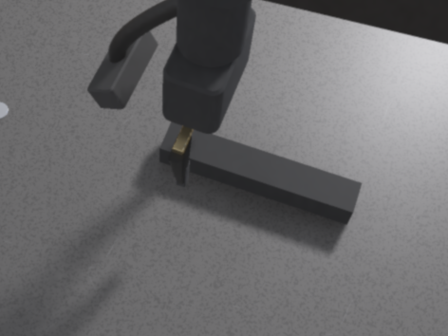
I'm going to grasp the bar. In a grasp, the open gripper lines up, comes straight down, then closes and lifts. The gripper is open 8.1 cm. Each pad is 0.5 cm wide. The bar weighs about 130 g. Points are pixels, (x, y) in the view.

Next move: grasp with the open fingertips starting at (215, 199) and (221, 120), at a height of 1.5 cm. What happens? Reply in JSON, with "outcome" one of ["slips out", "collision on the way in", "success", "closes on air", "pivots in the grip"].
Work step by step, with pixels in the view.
Way in: clear.
The fingers overlap it by 1.2 cm from their tips.
Width at the pads: 3.2 cm
Once gripped, the pads press on it about 15° from head-on.
Weight: about 130 g
Center of mass: (258, 172), 3.8 cm horizontally from the middle of where it's gripped
The pads can hold that.
Answer: {"outcome": "success"}
